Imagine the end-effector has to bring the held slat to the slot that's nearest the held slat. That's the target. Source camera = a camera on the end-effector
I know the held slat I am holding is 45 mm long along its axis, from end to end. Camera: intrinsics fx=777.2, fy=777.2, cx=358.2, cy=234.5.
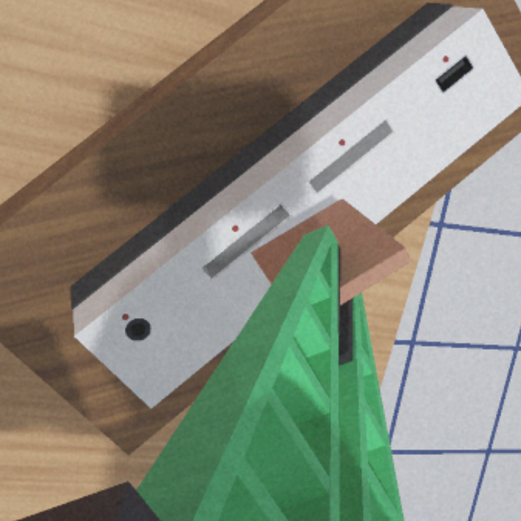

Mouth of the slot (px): [246, 241]
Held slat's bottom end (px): [299, 230]
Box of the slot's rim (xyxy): [202, 204, 290, 279]
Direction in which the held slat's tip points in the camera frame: [-0.34, -0.30, 0.89]
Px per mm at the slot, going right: 3.3
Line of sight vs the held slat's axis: 23°
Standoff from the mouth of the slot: 19 mm
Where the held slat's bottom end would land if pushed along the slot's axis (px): [282, 211]
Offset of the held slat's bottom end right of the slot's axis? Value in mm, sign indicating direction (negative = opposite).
11
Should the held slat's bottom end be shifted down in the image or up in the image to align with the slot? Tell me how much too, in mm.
Down, 8 mm
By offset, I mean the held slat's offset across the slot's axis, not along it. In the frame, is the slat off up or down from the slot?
up
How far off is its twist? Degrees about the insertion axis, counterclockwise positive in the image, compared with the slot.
-9
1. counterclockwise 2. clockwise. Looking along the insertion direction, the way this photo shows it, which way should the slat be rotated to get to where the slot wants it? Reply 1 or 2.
1
